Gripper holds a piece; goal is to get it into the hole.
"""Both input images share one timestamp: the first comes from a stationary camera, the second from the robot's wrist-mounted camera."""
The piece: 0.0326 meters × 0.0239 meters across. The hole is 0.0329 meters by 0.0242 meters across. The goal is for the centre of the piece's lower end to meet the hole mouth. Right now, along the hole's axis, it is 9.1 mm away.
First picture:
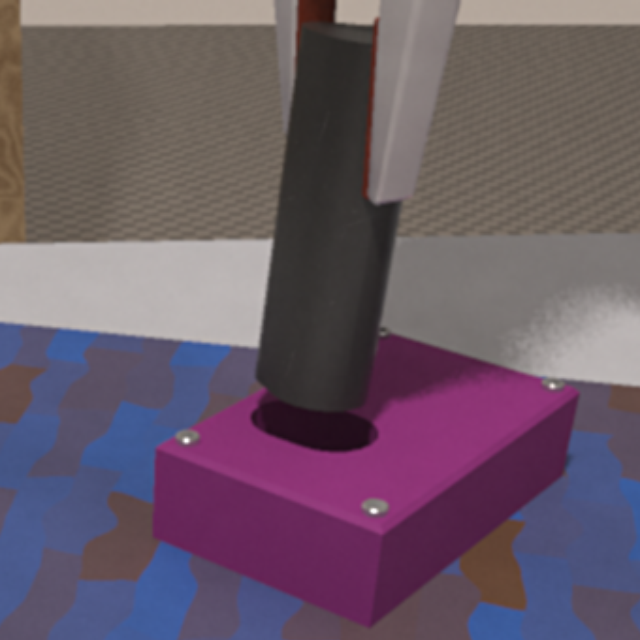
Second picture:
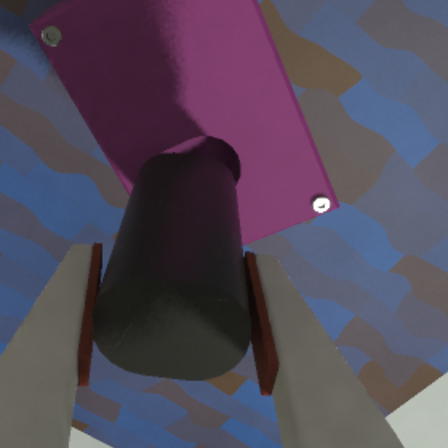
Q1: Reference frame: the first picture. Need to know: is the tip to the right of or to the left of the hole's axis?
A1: left

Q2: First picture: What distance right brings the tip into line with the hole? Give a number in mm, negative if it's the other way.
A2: 2
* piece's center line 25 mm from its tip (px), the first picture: x=326, y=285

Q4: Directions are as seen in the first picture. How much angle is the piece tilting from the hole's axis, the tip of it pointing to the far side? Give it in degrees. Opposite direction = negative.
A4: -5

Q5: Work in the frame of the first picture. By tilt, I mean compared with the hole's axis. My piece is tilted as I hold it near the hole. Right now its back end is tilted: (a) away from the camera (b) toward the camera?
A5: a
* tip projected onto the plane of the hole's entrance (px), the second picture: x=185, y=177

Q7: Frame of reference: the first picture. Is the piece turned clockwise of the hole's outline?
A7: Yes.

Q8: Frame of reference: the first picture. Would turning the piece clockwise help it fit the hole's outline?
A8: No.
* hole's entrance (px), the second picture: x=192, y=175
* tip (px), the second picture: x=185, y=189
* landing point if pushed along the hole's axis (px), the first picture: x=307, y=421

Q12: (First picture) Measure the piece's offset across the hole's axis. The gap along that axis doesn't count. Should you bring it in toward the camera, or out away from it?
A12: In toward the camera

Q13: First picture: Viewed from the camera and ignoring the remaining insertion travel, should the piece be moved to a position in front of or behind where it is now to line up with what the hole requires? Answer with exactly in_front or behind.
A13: in_front
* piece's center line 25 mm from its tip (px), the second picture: x=181, y=220
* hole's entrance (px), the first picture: x=314, y=424
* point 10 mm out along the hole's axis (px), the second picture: x=193, y=189
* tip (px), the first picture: x=310, y=386
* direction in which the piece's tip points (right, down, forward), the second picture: [0.10, -0.44, 0.89]
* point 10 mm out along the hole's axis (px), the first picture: x=317, y=387

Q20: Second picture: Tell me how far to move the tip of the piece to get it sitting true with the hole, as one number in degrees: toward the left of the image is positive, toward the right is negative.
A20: 2°

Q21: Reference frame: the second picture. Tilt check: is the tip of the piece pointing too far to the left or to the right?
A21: right
